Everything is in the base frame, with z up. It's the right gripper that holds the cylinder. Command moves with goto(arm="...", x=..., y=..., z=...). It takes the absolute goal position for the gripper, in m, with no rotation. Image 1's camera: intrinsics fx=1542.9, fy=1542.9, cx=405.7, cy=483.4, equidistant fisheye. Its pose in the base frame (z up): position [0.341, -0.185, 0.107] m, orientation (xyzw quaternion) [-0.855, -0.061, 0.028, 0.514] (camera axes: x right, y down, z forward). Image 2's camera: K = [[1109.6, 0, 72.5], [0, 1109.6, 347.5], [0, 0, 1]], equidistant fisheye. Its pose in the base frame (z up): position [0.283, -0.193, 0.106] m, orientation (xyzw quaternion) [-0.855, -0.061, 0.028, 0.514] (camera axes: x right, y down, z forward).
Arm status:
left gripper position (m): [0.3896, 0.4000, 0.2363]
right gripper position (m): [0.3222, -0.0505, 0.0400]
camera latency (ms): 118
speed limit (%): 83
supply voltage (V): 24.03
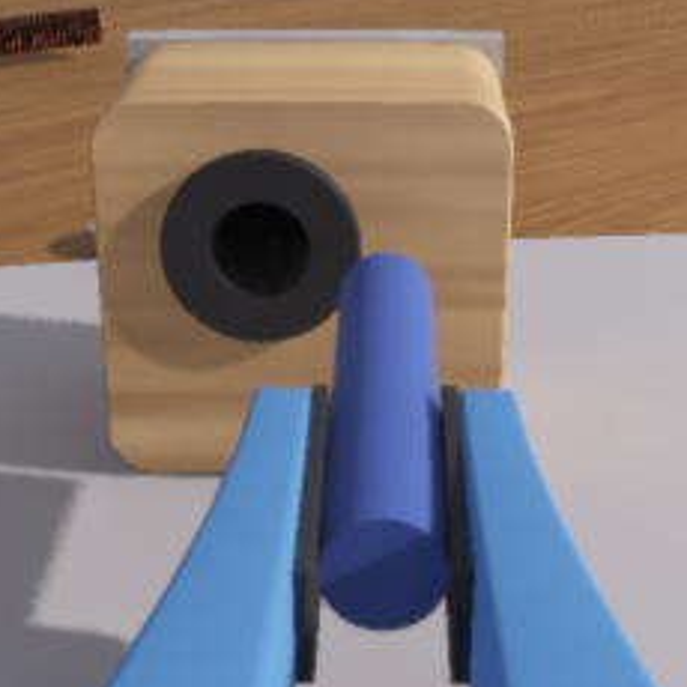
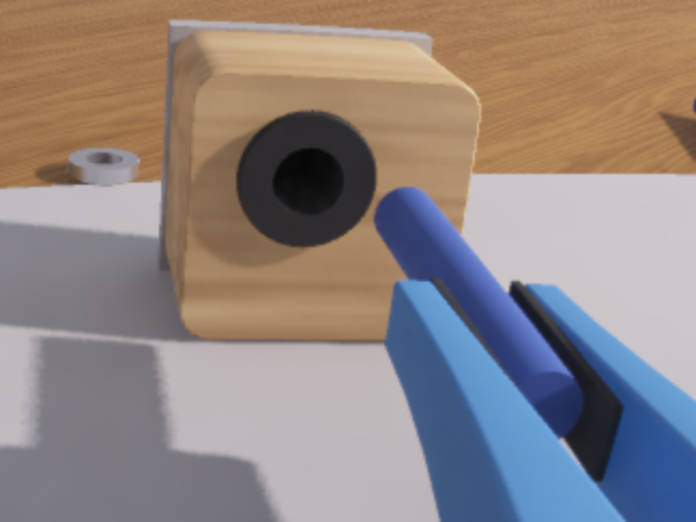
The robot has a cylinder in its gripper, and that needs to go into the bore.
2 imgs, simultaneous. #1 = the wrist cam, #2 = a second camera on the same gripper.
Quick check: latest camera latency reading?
118 ms
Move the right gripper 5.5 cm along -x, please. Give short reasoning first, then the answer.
Now at [0.3222, -0.0505, 0.0400]
Move by [-0.0550, 0.0000, 0.0000]
x: 0.3222 - 0.0550 = 0.2672
y: -0.0505 + 0.0000 = -0.0505
z: 0.0400 + 0.0000 = 0.0400
Final answer: goto(arm="right", x=0.2672, y=-0.0505, z=0.0400)
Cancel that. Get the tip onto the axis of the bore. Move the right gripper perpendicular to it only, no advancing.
goto(arm="right", x=0.3068, y=-0.0527, z=0.0428)
